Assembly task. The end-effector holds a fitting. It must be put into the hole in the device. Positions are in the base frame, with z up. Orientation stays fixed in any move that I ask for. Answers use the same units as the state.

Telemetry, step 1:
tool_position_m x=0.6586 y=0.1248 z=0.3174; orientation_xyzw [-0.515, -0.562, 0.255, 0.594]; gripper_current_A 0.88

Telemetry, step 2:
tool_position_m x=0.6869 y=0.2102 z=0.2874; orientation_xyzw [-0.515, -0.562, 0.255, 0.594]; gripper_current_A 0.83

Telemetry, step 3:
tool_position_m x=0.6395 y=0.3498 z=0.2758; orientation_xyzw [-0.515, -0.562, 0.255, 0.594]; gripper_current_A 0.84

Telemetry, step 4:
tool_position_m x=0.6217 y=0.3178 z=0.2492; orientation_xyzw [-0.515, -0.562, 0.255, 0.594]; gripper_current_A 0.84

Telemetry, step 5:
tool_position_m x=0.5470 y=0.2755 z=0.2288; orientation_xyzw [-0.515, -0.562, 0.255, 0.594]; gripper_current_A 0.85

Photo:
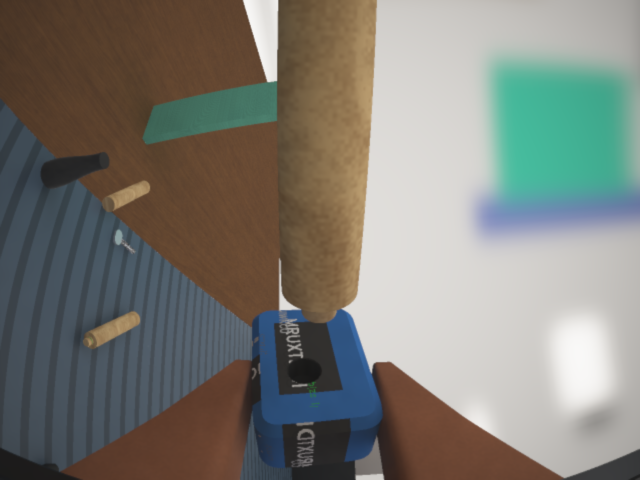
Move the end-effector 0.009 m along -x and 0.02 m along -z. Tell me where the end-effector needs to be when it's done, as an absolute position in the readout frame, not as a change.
x=0.5380 y=0.2755 z=0.2088
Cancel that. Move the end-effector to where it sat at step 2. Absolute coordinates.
x=0.6869 y=0.2102 z=0.2874
